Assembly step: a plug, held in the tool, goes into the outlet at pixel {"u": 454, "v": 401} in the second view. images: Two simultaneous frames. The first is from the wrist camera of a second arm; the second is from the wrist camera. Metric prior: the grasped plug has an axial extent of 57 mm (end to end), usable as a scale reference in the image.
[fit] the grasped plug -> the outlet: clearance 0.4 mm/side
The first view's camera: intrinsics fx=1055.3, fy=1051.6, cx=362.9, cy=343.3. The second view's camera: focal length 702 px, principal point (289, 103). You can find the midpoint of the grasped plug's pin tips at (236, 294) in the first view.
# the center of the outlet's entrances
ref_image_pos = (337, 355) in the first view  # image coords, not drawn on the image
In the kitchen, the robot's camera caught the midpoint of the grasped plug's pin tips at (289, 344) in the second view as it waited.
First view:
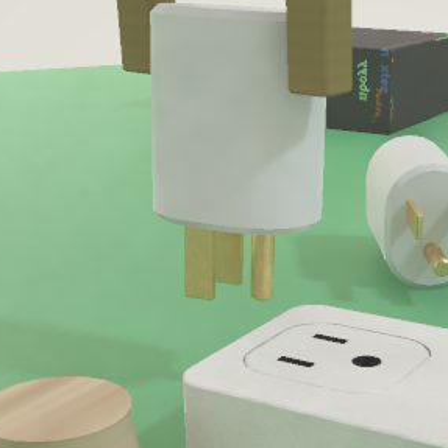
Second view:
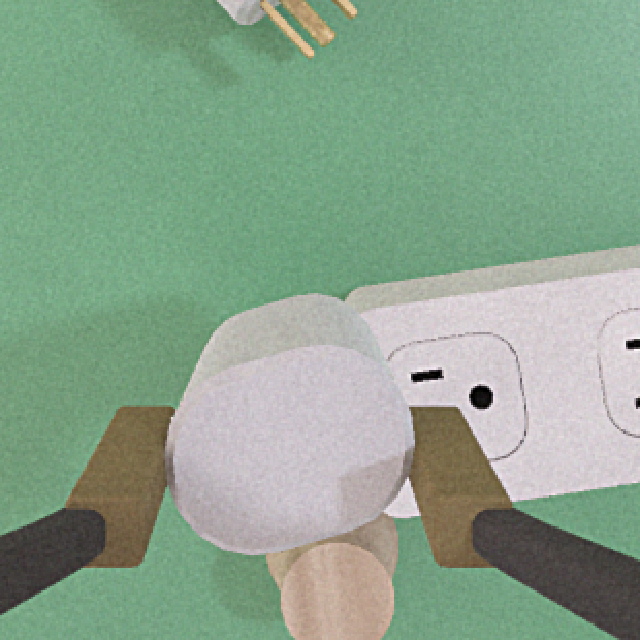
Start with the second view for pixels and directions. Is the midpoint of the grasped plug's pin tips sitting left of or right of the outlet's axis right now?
Left
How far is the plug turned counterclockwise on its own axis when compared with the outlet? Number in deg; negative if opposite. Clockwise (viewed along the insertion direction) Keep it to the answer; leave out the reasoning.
7
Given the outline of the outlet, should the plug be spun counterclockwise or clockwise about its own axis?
Clockwise
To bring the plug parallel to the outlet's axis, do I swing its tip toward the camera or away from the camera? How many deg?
3° toward
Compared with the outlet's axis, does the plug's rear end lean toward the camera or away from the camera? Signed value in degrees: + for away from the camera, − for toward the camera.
-3
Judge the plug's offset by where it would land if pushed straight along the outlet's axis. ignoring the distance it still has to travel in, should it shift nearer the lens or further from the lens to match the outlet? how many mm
further from the lens, 23.0 mm
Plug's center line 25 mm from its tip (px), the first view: (237, 175)
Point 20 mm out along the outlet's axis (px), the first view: (338, 250)
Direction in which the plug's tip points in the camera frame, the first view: [-0.05, 0.94, 0.33]
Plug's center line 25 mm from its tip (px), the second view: (289, 379)
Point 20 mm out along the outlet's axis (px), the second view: (479, 443)
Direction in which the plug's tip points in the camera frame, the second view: [0.00, 0.08, 1.00]
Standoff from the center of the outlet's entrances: 0.5 mm
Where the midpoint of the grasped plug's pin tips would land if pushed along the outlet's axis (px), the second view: (289, 343)
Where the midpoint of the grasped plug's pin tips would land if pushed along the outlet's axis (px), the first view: (236, 296)
